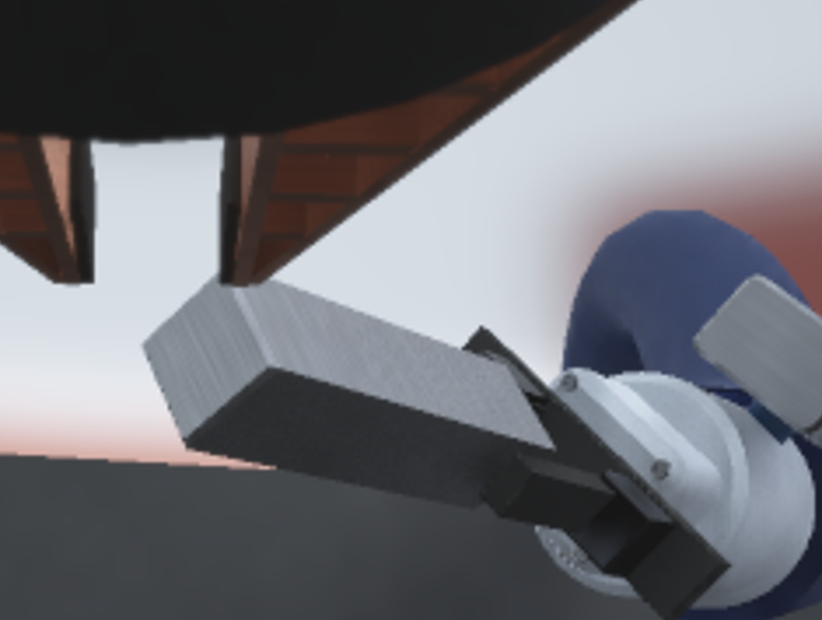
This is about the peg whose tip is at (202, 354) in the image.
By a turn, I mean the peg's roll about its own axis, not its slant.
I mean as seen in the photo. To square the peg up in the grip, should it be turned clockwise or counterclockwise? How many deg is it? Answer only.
13° counterclockwise

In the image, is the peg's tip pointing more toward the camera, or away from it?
toward
